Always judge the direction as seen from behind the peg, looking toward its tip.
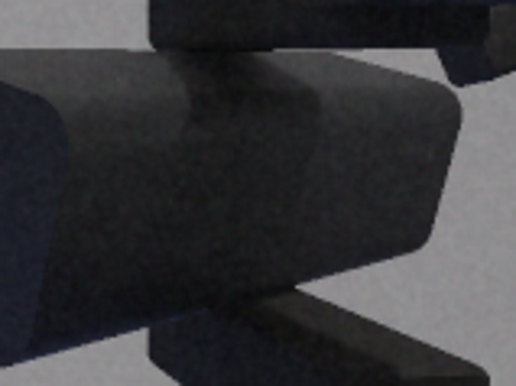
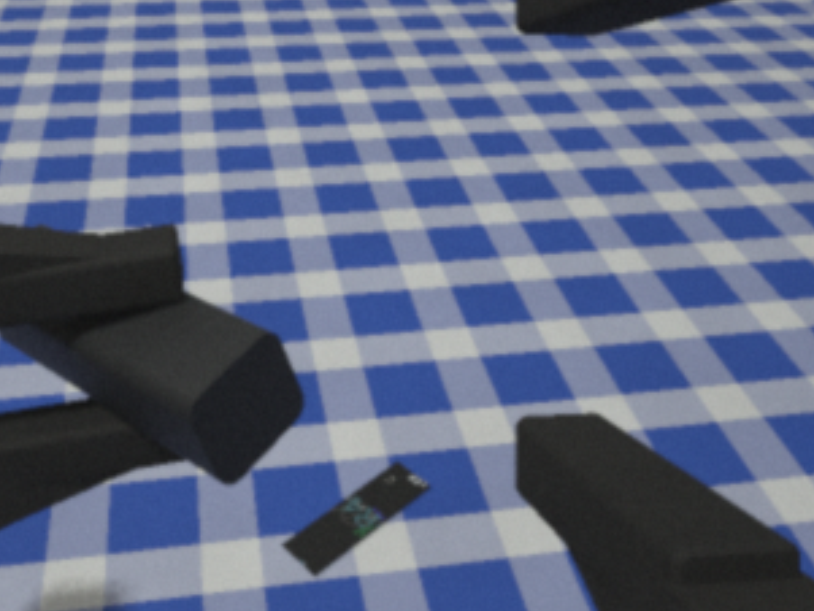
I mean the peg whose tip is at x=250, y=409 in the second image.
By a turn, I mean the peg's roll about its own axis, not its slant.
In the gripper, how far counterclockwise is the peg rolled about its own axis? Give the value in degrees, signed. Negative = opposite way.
-15
